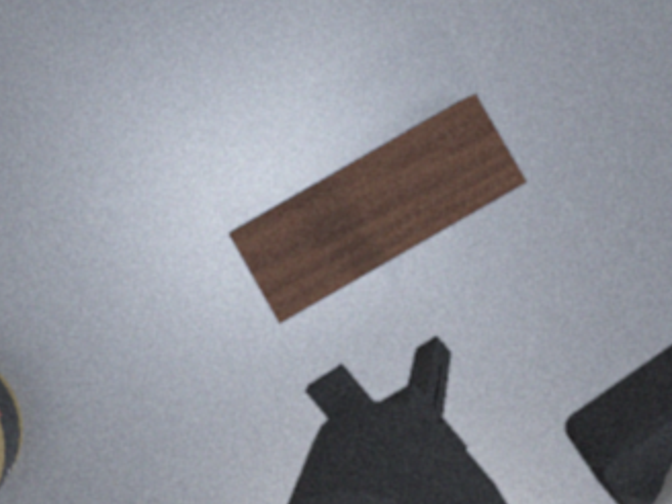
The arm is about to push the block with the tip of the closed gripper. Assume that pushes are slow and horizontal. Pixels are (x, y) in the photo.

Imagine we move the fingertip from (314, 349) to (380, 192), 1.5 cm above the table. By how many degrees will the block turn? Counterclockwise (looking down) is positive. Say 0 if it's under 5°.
-9
